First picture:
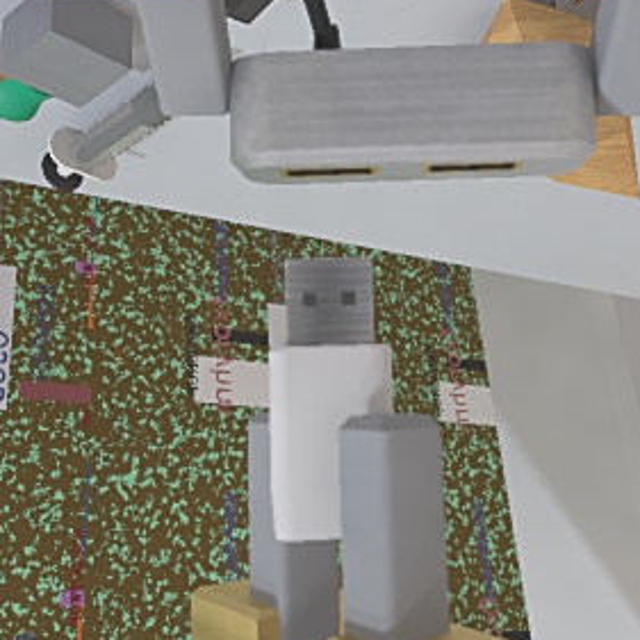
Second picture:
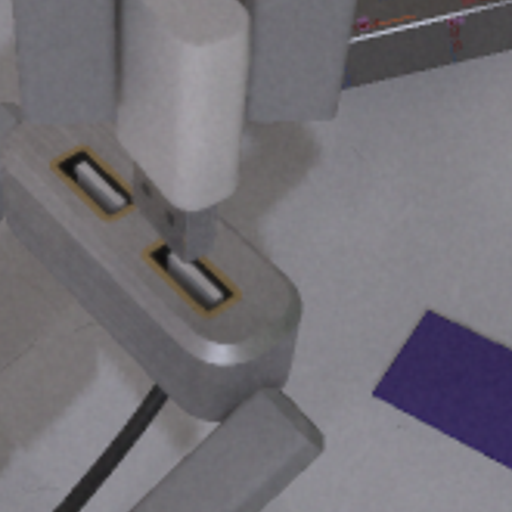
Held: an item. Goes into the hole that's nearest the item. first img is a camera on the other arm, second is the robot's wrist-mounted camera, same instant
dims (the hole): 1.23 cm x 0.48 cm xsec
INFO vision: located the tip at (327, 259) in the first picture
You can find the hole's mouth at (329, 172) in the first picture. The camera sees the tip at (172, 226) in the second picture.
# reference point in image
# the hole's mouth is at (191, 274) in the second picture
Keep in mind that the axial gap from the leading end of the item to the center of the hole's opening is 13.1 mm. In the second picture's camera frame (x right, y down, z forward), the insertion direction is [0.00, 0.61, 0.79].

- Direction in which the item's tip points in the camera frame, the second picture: [0.01, 0.61, 0.79]
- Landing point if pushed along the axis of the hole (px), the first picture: (325, 166)
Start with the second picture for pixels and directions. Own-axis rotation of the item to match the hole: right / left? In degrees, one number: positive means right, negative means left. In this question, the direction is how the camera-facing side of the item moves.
6.9
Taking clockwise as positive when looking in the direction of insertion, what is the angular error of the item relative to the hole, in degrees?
6.9°
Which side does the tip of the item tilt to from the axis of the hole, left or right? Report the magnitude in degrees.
Right, 0.6 degrees
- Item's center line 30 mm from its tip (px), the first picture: (333, 480)
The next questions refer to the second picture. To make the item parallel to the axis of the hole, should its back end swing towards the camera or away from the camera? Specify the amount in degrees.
0.0 degrees
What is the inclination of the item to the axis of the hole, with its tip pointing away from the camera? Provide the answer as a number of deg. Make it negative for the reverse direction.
0.0
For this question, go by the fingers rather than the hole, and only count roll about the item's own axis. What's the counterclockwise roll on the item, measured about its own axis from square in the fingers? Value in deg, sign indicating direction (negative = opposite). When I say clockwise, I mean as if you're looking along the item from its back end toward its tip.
31.0
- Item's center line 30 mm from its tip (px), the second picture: (180, 44)
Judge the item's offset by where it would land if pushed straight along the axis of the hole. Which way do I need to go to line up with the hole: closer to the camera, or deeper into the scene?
Deeper into the scene.
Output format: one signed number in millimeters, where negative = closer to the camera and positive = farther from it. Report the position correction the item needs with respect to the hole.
3
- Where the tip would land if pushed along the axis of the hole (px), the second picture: (168, 290)
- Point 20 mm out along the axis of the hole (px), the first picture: (332, 309)
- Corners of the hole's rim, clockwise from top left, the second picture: (147, 254), (175, 237), (235, 294), (207, 313)
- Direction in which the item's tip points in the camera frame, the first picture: [-0.03, -0.99, 0.15]
